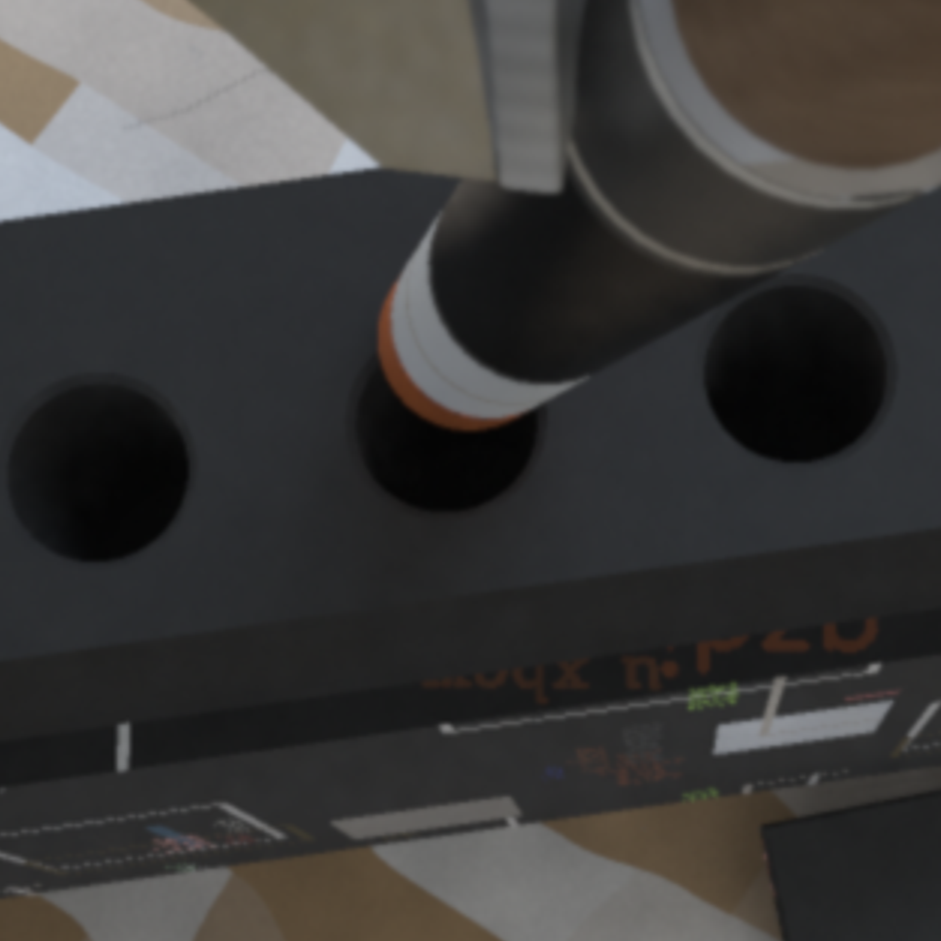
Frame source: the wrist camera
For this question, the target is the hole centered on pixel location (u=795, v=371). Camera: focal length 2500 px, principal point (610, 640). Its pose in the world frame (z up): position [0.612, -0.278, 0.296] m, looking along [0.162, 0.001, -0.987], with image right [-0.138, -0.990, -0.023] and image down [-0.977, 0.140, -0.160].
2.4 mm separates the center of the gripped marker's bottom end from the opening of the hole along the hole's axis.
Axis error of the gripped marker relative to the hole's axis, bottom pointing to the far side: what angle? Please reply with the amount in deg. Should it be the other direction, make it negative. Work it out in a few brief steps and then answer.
Bottom at (467, 340)
50 mm back along its center line: (576, 238)
If it were straight, that would be at (384, 52)
The difference has a component of 184.8 px to the near side
At about 19.76 px/mm, that's 184.8 / 19.76 = 9.4 mm
Its upper end leans asin(9.4 / 50) = 11° that way, so its bottom points to the far side
Final answer: 11

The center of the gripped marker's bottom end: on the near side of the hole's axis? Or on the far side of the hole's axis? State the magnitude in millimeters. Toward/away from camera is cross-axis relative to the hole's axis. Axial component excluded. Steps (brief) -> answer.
Bottom at (467, 340), hole at (795, 371)
Gap along the axis ≈ 2.4 mm
Pushed straight in, it lands at (469, 349)
Its miss has a component of 39.7 px to the far side
Scale that way ≈ 14.08 px/mm
Offset = 39.7 / 14.08 = 2.8 mm
Final answer: 2.8 mm to the far side

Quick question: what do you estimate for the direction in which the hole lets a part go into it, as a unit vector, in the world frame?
[0.00, 0.00, -1.00]

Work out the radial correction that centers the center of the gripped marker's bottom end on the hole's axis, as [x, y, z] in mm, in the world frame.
[-4.8, -22.0, 0.0]

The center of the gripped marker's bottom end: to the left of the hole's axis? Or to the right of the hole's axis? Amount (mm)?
22.3 mm left

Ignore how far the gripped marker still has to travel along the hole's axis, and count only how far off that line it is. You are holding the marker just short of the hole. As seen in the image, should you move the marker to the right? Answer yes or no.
Yes

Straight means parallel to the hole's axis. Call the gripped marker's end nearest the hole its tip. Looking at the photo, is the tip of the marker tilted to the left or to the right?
To the left.

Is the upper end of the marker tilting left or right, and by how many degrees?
Right, 10 degrees

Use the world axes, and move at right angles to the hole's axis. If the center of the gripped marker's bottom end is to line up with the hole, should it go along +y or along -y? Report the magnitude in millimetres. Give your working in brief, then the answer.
Move right ≈ 22.3 mm, along [-0.09, -1.00, 0.00]
Move to the far side ≈ -2.8 mm, along [1.00, -0.09, 0.00]
y: 22.3 × -1.0 + -2.8 × -0.09 = -22.0 mm
Final answer: 22.0 mm -y

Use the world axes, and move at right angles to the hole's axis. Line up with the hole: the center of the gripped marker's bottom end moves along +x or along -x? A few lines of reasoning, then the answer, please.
Move right ≈ 22.3 mm, along [-0.09, -1.00, 0.00]
Move to the far side ≈ -2.8 mm, along [1.00, -0.09, 0.00]
x: 22.3 × -0.09 + -2.8 × 1.0 = -4.8 mm
Final answer: -x

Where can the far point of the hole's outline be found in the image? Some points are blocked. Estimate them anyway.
(789, 282)

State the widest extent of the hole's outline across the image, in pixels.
184

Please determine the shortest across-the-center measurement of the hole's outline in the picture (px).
177

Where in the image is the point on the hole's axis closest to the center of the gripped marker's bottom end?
(797, 362)

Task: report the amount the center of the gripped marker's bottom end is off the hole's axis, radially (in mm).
22.5
